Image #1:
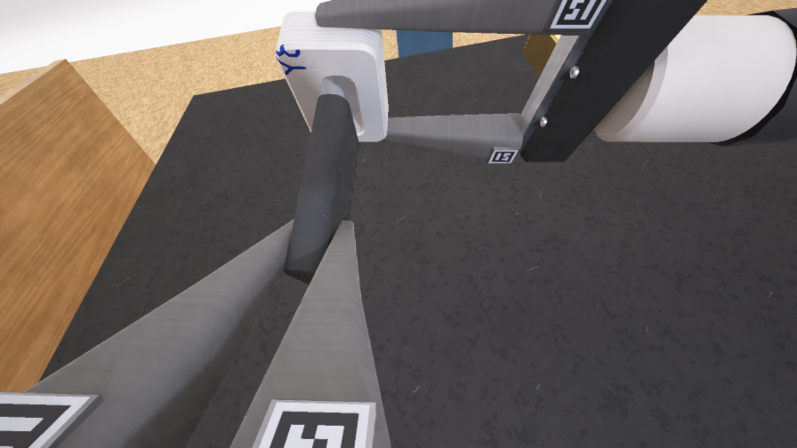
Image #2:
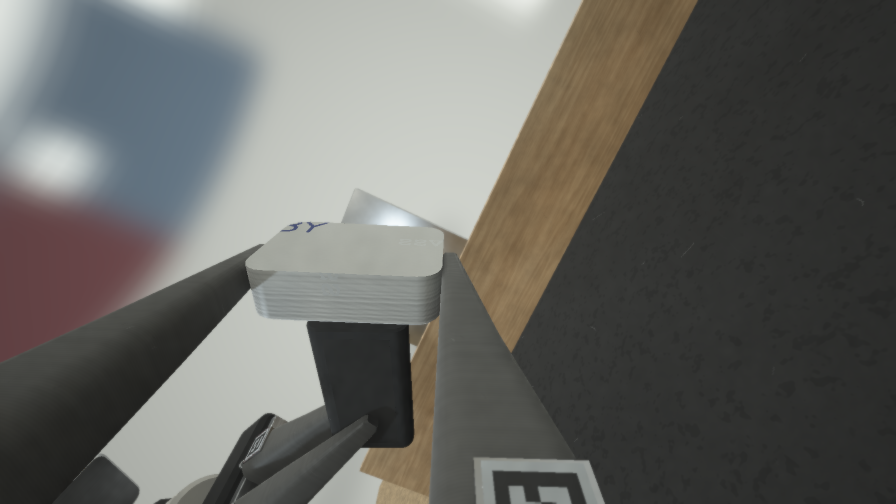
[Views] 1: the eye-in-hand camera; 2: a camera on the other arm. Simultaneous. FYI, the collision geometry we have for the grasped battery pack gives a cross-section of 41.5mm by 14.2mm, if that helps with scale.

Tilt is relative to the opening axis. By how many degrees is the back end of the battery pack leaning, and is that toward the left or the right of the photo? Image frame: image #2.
2°, toward the right.
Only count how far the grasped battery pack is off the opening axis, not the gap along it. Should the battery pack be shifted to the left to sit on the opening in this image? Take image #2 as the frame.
No
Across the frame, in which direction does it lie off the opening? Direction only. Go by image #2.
left
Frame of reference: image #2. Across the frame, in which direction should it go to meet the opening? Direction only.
right
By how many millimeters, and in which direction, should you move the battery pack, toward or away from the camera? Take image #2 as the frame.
1.4 mm toward the camera
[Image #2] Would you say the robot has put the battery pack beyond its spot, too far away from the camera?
Yes
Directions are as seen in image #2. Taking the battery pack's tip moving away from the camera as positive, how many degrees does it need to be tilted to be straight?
2°
